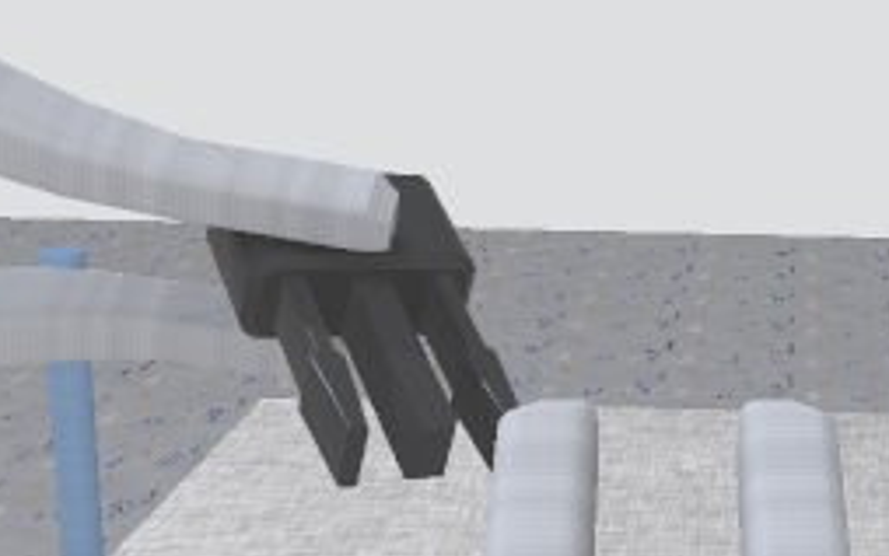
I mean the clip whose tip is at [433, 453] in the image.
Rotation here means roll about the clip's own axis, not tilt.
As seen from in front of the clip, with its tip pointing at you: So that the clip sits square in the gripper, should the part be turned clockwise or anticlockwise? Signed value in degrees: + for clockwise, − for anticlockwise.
-5

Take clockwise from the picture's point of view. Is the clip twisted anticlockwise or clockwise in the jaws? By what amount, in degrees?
clockwise, 5°

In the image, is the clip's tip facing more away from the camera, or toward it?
toward
